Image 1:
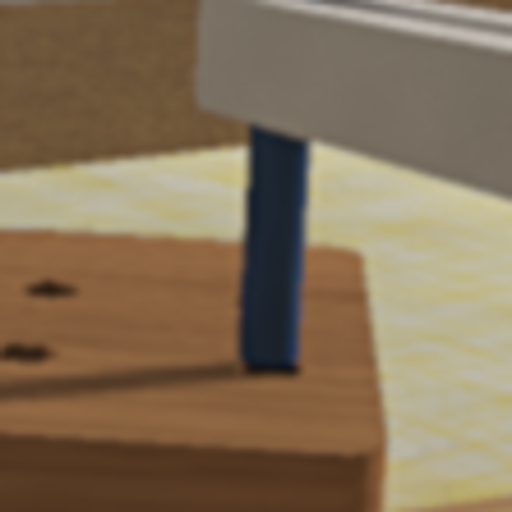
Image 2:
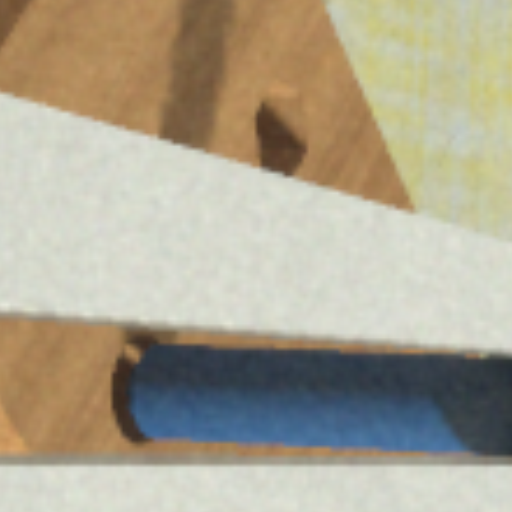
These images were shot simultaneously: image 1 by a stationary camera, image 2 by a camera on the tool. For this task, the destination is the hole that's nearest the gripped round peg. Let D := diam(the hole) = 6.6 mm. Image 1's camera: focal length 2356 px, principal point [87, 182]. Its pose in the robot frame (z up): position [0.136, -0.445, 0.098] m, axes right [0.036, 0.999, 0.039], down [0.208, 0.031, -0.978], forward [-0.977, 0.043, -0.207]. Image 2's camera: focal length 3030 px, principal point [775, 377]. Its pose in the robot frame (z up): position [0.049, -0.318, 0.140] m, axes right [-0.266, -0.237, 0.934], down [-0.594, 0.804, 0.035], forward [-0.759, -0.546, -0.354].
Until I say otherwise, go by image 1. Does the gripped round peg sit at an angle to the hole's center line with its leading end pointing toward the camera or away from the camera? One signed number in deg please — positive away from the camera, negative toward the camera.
-0.1
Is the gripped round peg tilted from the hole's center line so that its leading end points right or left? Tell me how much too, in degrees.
0.0°
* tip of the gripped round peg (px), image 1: [267, 366]
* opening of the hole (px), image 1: [266, 367]
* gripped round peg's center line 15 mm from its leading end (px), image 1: [275, 222]
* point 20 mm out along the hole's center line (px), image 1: [277, 175]
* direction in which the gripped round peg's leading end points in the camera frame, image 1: [-0.04, 0.98, 0.21]
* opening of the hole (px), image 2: [141, 389]
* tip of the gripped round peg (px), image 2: [144, 390]
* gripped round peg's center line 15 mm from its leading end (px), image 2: [346, 399]
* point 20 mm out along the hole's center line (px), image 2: [413, 401]
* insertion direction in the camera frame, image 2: [-0.93, -0.03, 0.35]
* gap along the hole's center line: 0 mm
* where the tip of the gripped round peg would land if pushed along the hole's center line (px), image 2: [142, 390]
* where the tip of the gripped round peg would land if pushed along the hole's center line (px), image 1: [267, 367]
